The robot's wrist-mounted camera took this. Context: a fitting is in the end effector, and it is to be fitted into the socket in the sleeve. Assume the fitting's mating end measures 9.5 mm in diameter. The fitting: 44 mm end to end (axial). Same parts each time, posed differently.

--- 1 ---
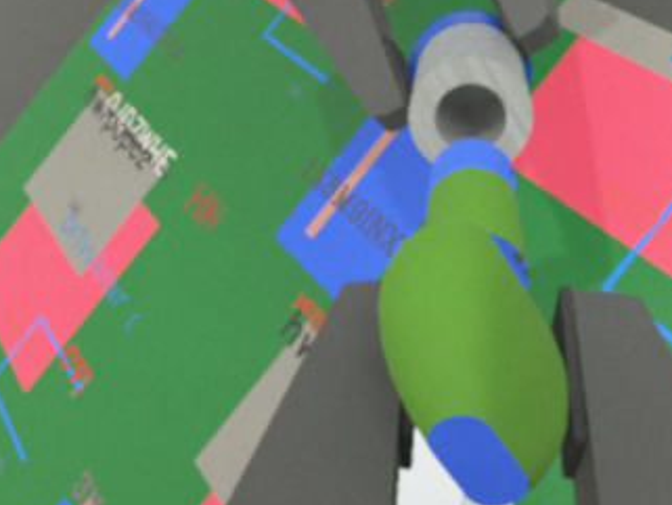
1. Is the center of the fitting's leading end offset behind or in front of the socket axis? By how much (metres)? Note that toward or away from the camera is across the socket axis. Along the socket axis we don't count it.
0.0000 m
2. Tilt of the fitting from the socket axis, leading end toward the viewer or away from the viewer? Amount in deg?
0°
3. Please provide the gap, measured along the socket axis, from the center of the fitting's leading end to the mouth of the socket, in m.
0.0200

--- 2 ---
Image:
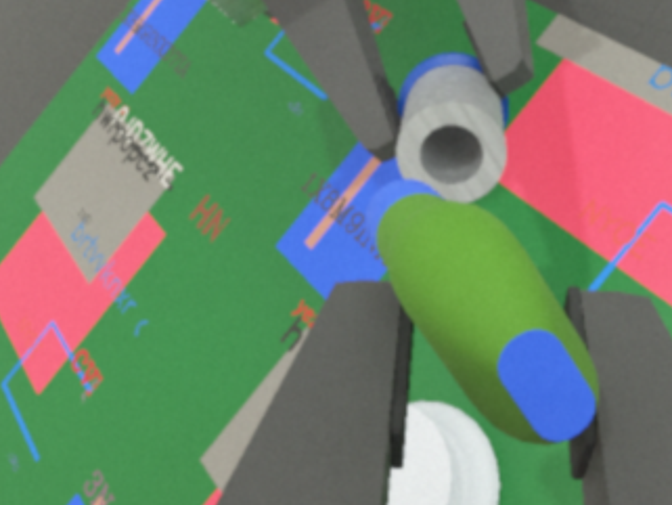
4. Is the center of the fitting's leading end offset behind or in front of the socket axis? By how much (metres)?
0.0041 m in front
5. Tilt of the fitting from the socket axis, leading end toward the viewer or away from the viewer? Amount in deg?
14° away
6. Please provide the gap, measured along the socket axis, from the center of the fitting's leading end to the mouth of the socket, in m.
0.0310

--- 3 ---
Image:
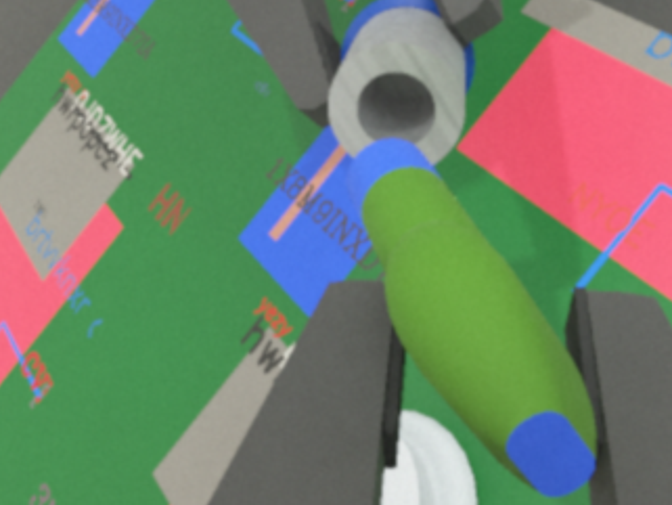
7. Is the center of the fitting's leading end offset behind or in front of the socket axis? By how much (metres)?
0.0037 m behind
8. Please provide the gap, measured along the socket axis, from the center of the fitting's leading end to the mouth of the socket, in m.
0.0117
